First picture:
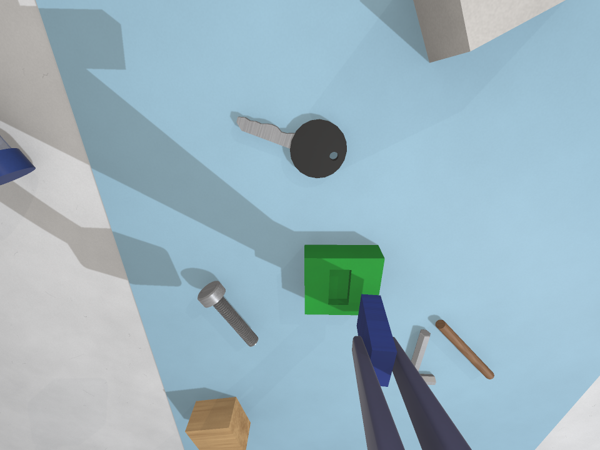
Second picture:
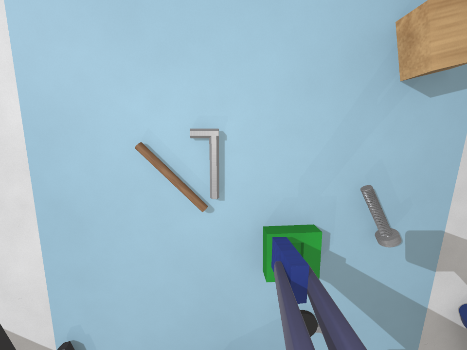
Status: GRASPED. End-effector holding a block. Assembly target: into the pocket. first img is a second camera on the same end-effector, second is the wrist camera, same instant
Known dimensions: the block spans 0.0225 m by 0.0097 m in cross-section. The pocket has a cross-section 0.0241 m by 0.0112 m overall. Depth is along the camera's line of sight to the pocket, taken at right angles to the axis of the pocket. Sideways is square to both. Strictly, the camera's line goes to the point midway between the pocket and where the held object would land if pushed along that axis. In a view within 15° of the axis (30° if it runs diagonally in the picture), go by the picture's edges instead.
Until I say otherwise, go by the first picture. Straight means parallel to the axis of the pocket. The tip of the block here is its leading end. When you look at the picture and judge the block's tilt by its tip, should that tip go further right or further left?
The tip should go further left.

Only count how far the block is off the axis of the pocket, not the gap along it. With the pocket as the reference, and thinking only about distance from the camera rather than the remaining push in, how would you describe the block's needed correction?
Closer to the camera

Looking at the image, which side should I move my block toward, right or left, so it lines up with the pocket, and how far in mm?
Left, 12.0 mm

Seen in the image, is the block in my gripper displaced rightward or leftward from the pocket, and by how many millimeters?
Rightward, 12.0 mm
